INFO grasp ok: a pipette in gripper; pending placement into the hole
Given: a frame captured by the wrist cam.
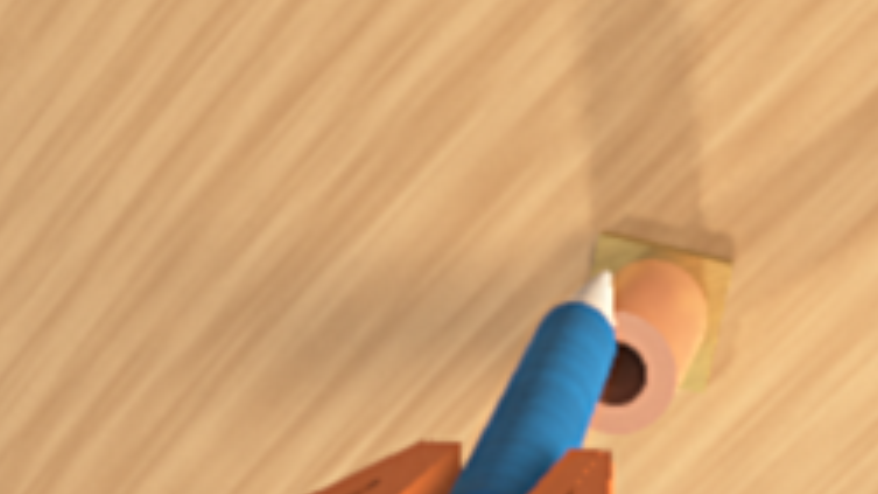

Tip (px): [604, 277]
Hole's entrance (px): [614, 373]
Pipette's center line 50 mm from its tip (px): [558, 380]
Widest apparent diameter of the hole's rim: 69 px
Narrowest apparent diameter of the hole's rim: 65 px
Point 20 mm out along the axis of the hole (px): [587, 414]
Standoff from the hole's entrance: 1.4 mm
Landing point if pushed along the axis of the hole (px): [606, 275]
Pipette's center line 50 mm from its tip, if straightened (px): [524, 374]

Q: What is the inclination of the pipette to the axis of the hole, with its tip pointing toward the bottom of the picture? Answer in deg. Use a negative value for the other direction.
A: -1

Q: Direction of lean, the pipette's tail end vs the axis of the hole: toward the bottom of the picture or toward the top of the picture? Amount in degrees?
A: Down, 1 deg

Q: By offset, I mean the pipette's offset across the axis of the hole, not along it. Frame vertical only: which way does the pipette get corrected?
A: Toward the bottom

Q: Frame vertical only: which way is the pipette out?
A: Toward the top

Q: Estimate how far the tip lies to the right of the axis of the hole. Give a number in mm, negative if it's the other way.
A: -0.3
